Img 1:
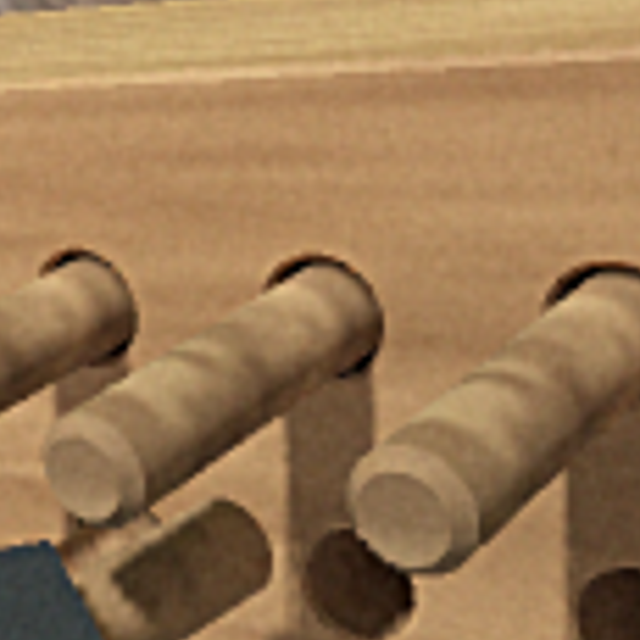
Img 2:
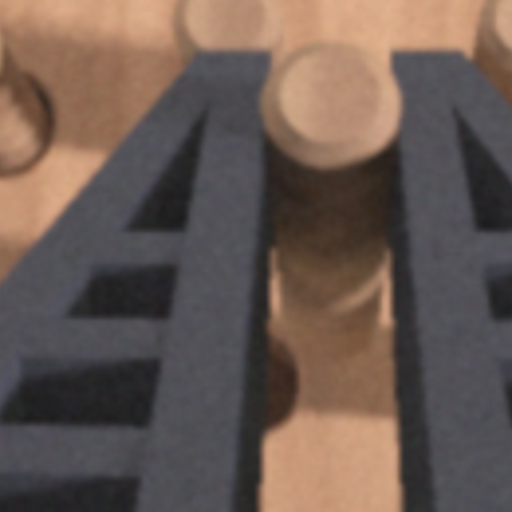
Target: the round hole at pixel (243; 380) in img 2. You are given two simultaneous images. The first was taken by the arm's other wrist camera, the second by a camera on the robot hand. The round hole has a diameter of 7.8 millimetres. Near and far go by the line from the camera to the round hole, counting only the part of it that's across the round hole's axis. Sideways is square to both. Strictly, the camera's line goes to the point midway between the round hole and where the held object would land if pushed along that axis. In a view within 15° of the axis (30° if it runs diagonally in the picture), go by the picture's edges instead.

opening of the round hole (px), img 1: [357, 587]
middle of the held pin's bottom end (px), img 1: [239, 541]
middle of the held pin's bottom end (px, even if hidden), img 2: [330, 316]
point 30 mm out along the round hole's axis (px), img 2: [208, 307]
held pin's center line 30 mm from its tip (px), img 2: [330, 152]
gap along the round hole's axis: 7.3 mm
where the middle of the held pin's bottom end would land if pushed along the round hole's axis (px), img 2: [332, 333]
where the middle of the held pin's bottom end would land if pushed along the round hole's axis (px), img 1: [298, 495]
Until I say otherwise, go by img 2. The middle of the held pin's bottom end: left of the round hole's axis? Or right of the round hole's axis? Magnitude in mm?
right, 6.1 mm
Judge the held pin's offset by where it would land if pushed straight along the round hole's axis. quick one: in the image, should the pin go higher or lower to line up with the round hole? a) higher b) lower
b
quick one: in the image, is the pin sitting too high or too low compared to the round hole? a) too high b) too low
a
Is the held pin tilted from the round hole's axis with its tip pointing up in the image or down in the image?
down
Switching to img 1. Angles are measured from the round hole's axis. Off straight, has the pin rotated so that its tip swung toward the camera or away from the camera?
Toward the camera
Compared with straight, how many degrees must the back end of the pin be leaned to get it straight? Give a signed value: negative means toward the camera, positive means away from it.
-4.5°
